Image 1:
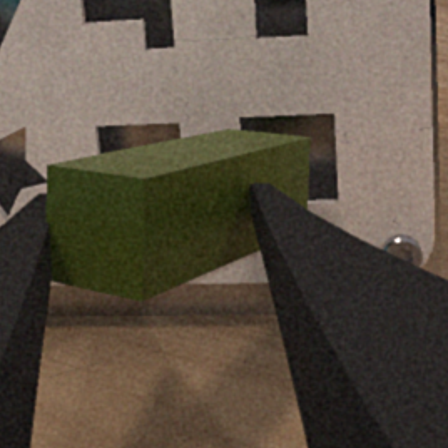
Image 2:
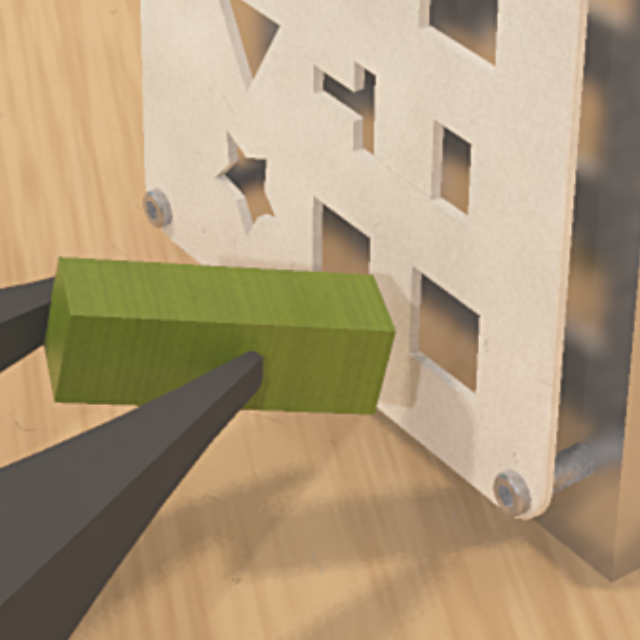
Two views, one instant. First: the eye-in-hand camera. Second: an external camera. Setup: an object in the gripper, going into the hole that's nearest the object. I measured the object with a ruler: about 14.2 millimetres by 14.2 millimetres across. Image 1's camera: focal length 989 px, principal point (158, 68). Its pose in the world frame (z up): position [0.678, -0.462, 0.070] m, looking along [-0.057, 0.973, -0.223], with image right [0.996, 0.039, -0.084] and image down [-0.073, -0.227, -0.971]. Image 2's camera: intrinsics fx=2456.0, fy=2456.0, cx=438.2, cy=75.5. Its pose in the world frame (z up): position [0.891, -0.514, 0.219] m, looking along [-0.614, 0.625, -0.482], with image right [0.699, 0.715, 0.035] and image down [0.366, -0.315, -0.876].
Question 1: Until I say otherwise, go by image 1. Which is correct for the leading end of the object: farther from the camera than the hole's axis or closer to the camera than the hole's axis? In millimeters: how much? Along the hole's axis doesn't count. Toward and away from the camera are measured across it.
0 mm

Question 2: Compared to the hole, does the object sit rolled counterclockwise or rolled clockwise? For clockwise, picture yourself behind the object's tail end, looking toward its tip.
Clockwise

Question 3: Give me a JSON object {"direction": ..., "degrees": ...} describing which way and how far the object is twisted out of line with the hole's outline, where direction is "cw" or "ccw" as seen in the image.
{"direction": "cw", "degrees": 3}

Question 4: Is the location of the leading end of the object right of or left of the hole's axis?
Left

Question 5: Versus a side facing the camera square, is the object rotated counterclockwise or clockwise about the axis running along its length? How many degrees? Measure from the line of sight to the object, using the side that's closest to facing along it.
22° clockwise

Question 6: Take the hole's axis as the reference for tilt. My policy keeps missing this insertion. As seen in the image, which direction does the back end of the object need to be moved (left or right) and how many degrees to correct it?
Right, 25 degrees

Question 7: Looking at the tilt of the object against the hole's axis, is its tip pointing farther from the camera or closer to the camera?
Farther

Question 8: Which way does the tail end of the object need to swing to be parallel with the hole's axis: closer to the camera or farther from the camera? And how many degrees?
8° farther
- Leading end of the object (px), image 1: (266, 178)
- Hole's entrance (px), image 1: (289, 160)
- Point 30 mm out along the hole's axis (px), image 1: (285, 231)
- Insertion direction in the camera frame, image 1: [0.15, -0.23, 0.96]
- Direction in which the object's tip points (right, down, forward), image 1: [0.54, -0.04, 0.84]
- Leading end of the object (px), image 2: (374, 344)
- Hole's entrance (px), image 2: (443, 335)
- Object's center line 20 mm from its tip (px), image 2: (237, 337)
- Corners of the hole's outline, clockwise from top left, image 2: (411, 265), (480, 315), (475, 405), (408, 354)
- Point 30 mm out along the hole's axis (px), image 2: (270, 408)
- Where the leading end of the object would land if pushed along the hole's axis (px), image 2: (429, 321)
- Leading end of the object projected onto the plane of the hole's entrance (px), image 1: (268, 157)

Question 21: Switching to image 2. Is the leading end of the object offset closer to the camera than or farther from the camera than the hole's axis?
Farther

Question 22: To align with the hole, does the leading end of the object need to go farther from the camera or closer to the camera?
Closer
